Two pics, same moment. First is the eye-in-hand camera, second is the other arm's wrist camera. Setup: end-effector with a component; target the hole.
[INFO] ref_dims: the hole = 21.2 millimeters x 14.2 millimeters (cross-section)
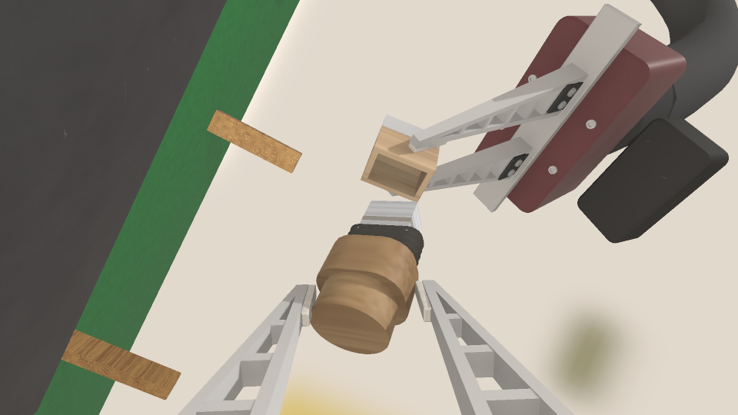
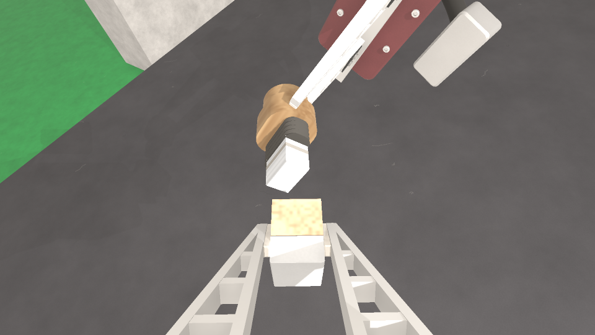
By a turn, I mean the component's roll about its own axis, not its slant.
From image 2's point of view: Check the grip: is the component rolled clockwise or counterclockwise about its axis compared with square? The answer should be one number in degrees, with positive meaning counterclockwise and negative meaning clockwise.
-13

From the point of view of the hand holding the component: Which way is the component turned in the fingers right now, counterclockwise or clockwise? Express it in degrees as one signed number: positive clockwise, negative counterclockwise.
-13

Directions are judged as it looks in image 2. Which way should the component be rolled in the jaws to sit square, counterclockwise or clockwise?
Counterclockwise

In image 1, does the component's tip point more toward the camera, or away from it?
Away

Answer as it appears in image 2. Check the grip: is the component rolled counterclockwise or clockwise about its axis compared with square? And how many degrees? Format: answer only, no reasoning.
13° clockwise
